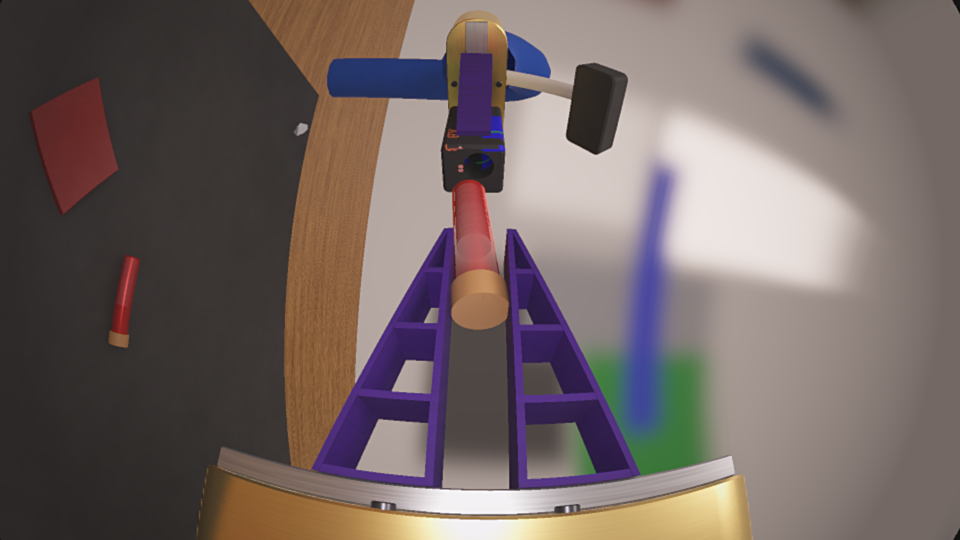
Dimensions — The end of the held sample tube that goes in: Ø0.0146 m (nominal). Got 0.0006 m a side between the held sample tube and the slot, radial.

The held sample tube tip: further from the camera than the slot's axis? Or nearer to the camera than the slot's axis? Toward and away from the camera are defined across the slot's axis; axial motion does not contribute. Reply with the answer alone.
nearer

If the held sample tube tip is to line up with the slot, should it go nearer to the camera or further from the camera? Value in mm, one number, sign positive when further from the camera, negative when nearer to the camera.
3.8

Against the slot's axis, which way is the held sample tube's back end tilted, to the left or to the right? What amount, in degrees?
5° right

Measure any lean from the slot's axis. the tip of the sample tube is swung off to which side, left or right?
left

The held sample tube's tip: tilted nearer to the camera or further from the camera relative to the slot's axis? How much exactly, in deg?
5° further

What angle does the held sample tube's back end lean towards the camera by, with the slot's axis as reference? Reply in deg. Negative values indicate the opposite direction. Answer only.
5

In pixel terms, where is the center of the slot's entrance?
(478, 166)

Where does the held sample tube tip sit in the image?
(468, 193)

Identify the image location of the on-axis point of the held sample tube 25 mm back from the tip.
(472, 227)

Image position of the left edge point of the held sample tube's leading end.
(453, 193)

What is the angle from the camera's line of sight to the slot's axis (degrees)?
32

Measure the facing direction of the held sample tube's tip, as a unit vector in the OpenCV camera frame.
[-0.08, -0.70, 0.71]

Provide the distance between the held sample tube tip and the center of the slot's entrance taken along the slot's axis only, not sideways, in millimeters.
29.0

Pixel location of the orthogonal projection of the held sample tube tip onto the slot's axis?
(477, 200)

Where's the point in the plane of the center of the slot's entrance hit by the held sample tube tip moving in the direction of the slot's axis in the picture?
(470, 159)
